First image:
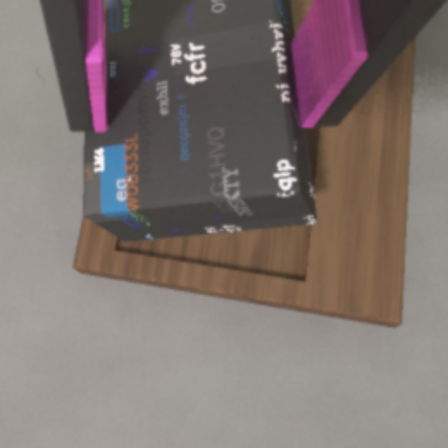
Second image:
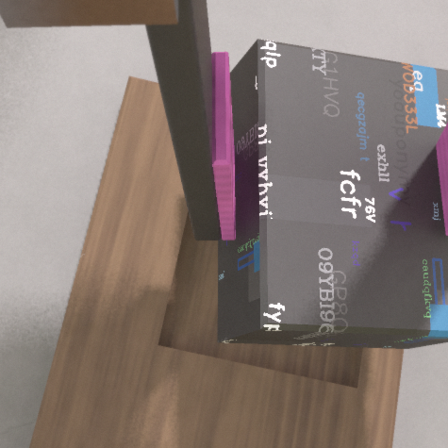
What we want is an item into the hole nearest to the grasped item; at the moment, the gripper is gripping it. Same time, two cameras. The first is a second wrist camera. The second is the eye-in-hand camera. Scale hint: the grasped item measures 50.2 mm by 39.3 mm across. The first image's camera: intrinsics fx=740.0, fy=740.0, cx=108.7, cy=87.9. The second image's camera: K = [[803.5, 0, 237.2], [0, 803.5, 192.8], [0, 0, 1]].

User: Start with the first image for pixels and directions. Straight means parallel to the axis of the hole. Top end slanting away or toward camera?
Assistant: away
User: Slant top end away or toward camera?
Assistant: toward
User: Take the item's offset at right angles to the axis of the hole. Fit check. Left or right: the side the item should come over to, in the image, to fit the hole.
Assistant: Right
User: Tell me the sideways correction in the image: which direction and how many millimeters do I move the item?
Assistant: Right, 1.6 mm
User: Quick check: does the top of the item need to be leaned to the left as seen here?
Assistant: No.
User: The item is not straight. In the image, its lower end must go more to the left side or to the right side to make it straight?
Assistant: left
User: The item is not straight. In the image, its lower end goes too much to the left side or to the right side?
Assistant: right
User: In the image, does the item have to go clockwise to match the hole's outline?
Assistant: Yes.
